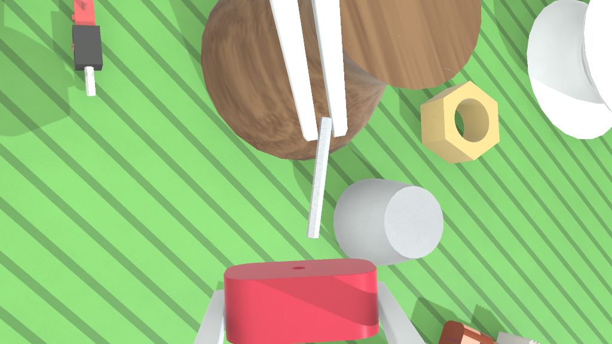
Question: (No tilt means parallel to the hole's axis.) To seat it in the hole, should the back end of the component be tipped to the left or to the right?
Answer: left
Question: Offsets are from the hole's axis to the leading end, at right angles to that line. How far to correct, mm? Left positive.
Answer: 4.1 mm
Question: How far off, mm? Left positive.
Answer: -4.1 mm
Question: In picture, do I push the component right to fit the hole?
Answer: No
